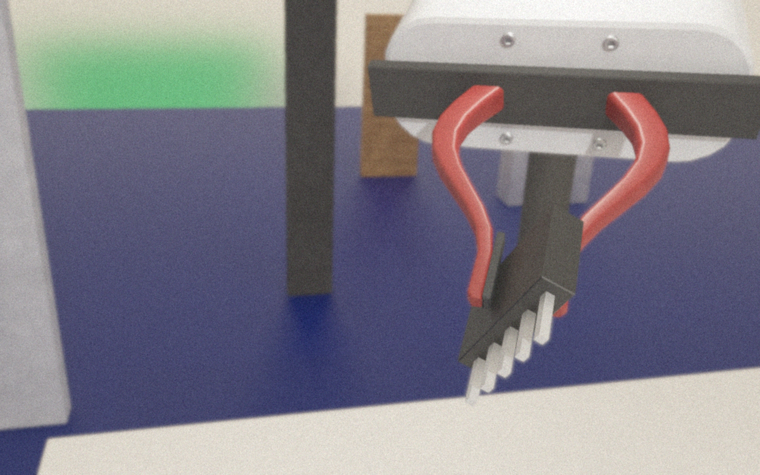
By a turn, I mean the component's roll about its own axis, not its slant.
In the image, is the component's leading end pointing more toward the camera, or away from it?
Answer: toward
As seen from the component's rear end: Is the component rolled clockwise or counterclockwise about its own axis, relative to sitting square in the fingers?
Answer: counterclockwise
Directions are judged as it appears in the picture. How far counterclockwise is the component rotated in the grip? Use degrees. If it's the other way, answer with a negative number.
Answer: -30.2
